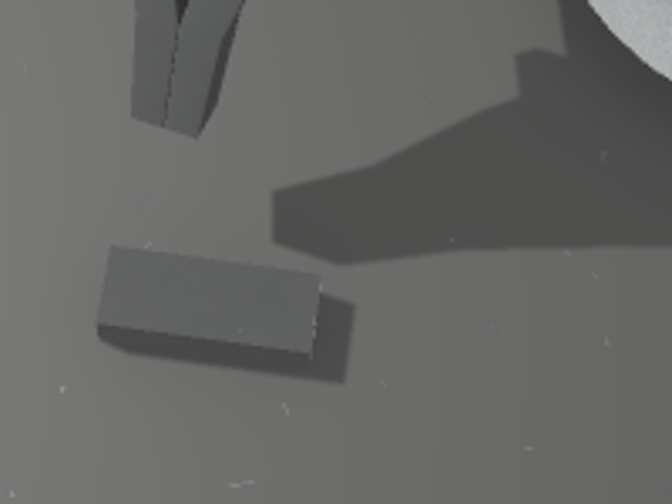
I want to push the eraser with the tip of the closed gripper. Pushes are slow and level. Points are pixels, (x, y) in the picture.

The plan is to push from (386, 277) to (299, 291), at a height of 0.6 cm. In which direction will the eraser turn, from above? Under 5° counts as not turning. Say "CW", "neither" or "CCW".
neither
